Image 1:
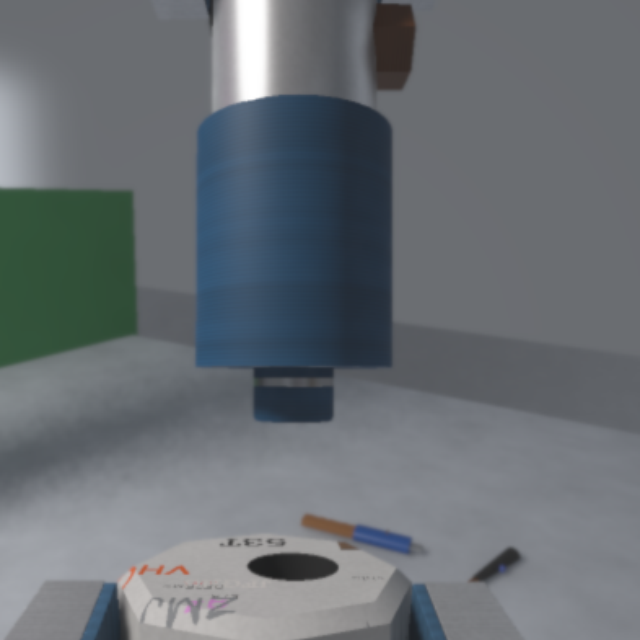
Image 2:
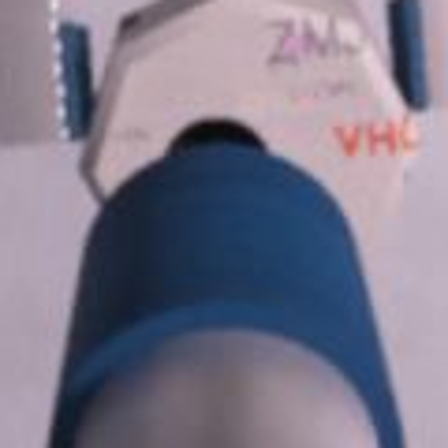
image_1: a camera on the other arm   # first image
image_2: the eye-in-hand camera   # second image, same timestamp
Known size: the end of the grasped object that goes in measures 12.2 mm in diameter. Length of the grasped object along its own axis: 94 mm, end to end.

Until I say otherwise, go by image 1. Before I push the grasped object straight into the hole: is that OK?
Yes. It's lined up and straight, so slide it straight in.

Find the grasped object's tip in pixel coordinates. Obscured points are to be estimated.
[293, 420]

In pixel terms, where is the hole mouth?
[292, 565]

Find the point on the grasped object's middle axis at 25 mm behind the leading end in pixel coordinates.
[293, 255]

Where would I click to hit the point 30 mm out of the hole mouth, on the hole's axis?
[293, 366]

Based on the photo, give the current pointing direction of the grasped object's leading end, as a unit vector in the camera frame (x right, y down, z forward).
[0.00, 1.00, -0.01]

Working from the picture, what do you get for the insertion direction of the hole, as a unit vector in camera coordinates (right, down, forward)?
[0.00, 1.00, -0.01]

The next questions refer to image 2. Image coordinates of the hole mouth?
[217, 168]

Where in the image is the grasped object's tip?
[219, 242]

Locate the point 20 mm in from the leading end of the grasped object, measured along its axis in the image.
[222, 330]

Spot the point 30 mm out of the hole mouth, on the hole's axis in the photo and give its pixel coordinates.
[220, 275]

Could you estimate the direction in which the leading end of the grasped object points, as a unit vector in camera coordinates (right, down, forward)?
[-0.02, -0.29, 0.96]

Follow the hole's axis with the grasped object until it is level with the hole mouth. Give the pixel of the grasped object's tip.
[217, 168]

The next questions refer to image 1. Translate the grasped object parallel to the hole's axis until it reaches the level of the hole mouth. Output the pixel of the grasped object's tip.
[292, 565]
